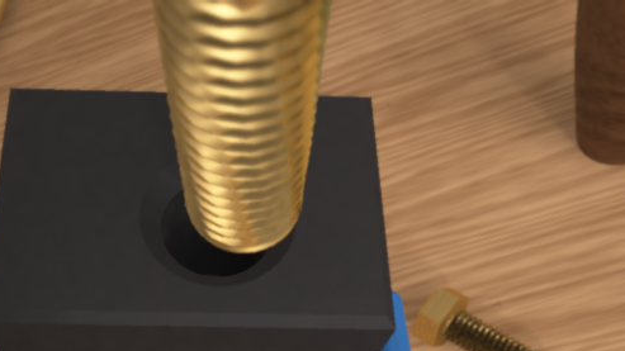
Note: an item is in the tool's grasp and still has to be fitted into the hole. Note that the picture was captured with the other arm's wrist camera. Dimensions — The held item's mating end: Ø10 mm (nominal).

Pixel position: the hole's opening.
(217, 216)

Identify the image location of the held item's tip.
(244, 203)

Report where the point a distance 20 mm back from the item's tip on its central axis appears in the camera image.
(241, 45)

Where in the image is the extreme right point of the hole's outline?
(274, 222)

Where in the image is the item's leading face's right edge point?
(300, 207)

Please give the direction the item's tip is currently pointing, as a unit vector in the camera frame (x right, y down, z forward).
[0.05, 0.33, 0.94]

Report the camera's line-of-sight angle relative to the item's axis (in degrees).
28°

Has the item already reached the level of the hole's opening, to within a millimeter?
No

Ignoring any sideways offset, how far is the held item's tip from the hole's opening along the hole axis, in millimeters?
6.8 mm

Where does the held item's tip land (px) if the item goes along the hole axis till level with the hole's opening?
(238, 242)

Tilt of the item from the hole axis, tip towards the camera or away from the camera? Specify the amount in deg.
Away, 5°

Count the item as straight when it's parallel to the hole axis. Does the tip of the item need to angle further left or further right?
Further left

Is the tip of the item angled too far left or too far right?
Too far right

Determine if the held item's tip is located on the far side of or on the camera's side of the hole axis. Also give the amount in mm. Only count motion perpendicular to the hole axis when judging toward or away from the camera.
Camera's side, 2.7 mm

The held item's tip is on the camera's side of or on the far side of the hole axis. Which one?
Camera's side
